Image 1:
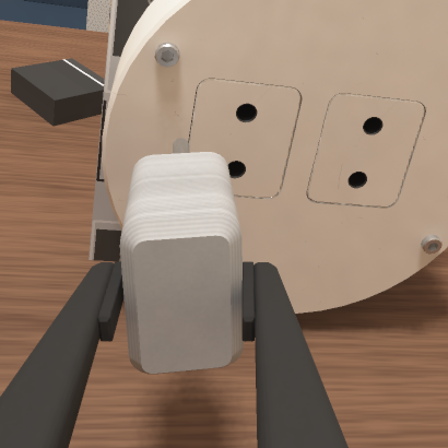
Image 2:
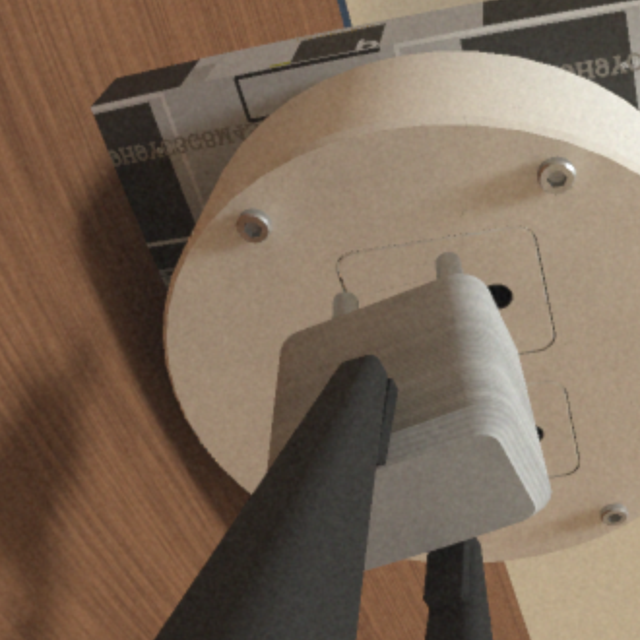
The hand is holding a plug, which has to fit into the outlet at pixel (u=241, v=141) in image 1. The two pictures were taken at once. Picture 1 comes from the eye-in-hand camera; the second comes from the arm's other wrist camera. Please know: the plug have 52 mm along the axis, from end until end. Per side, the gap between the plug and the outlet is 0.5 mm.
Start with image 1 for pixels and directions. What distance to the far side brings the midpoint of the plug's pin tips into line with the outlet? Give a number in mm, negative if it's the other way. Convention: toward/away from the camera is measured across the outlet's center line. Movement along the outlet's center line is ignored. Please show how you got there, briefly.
Image 1: leading end at (182, 177), outlet at (241, 141)
Image 2: leading end at (396, 281), outlet at (448, 304)
Let g be the gap along the axis, d the offset away from image 1's camera, and s the offset to the right in image 1
s ≈ -17.5 mm
In image 1 it looks 5.8 mm out along the axis: 0.5 g + 0.86 d + 0.09 s = 5.8
In image 2 it looks -9.0 mm across the axis (right is positive): -0.87 d + 0.49 s = -9.0
Solving: g = 13.9 mm, d = 0.5 mm
=> -0.5

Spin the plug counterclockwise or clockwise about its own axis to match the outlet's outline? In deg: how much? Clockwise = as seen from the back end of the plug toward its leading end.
clockwise, 10 deg

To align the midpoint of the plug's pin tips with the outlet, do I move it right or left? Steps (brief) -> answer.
Leading end at (182, 177), outlet at (241, 141)
Gap along the axis ≈ 13.9 mm
Pushed straight in, it lands at (181, 151)
Its miss has a component of 60.1 px left
Scale that way ≈ 3.43 px/mm
Offset = 60.1 / 3.43 = 17.5 mm
=> right

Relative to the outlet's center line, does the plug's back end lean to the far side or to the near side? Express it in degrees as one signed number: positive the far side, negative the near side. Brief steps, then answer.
Leading end at (182, 177)
50 mm back along its center line: (184, 299)
If it were straight, that would be at (187, 325)
The difference has a component of 24.6 px to the near side
At about 4.1 px/mm, that's 24.6 / 4.1 = 6.0 mm
Its back end leans asin(6.0 / 50) = 7° that way, so its leading end points to the far side
=> -7
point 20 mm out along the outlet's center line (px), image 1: (249, 179)
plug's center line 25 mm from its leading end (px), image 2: (401, 374)
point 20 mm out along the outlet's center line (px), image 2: (444, 374)
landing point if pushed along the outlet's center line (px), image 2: (402, 236)
